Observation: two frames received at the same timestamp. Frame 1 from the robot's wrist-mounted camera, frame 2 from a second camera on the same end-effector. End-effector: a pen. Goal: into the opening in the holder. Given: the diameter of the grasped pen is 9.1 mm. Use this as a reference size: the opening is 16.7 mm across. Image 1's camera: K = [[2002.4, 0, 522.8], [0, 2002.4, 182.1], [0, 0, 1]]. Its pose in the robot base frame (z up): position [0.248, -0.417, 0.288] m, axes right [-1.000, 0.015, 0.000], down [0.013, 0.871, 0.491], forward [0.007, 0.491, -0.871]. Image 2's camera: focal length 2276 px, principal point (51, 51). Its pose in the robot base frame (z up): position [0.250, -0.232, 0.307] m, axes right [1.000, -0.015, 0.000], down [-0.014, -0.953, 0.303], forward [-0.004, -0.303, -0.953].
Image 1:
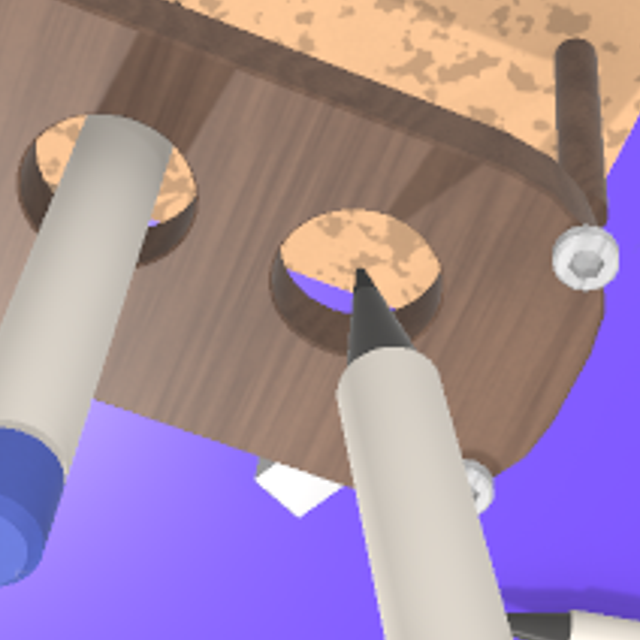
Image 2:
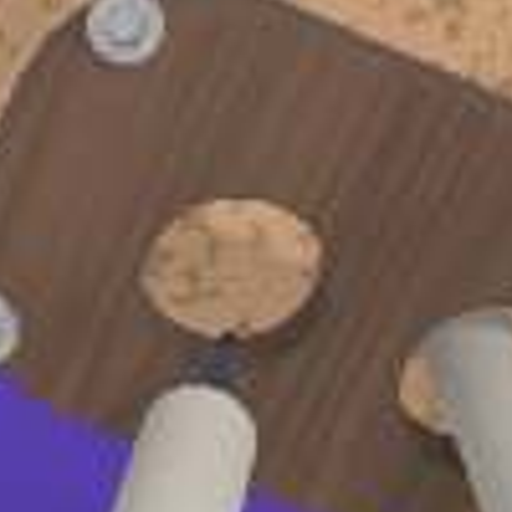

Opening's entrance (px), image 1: (357, 284)
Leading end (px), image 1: (360, 270)
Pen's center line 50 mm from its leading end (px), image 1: (444, 621)
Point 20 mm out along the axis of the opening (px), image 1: (340, 405)
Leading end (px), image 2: (229, 335)
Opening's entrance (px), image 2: (235, 287)
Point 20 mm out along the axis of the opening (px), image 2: (255, 388)
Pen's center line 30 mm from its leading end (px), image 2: (181, 498)
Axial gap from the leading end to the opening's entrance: 3 mm
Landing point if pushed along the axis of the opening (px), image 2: (227, 322)
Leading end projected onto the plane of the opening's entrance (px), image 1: (362, 255)
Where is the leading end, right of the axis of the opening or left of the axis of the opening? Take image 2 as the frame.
Left
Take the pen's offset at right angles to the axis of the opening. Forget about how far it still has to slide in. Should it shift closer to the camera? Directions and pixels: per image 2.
Yes
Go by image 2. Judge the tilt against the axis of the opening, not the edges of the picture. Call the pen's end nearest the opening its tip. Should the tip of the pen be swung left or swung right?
It should be swung left.
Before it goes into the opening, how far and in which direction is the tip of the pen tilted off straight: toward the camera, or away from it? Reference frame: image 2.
2.4° away from the camera
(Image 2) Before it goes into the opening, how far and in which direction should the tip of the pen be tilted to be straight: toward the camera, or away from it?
2.4° toward the camera
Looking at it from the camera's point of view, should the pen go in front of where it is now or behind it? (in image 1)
behind
